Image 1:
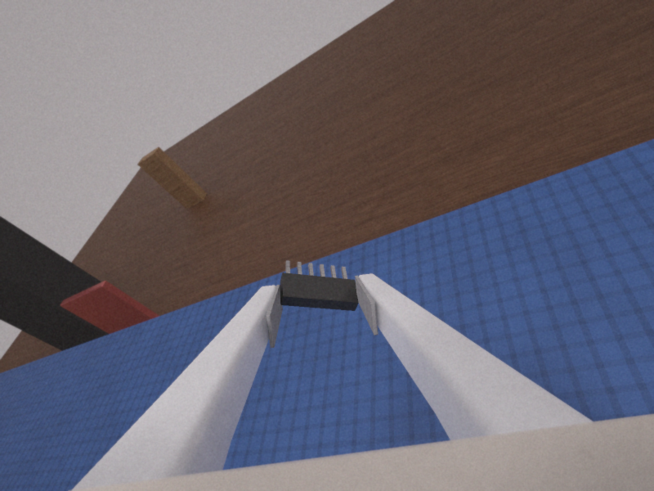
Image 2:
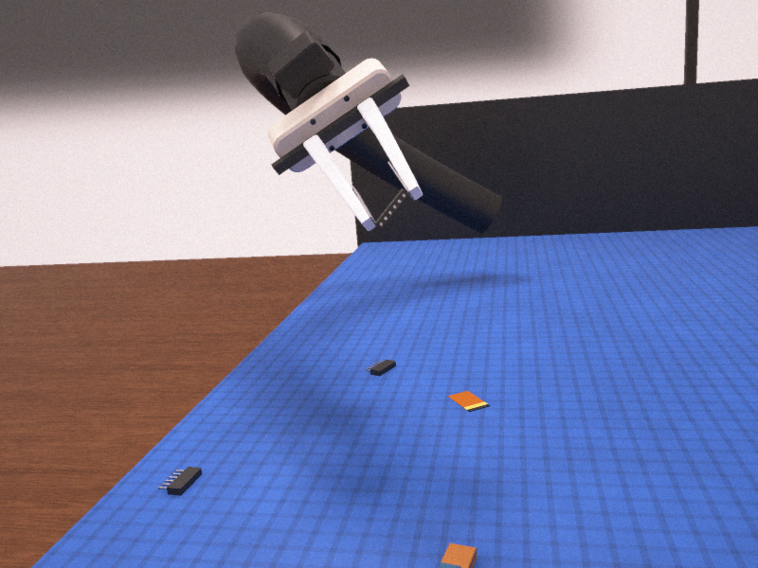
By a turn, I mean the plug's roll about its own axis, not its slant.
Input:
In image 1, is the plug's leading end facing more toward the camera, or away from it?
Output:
away

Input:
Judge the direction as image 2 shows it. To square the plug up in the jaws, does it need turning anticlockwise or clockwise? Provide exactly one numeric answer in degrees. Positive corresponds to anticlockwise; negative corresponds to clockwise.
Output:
-18
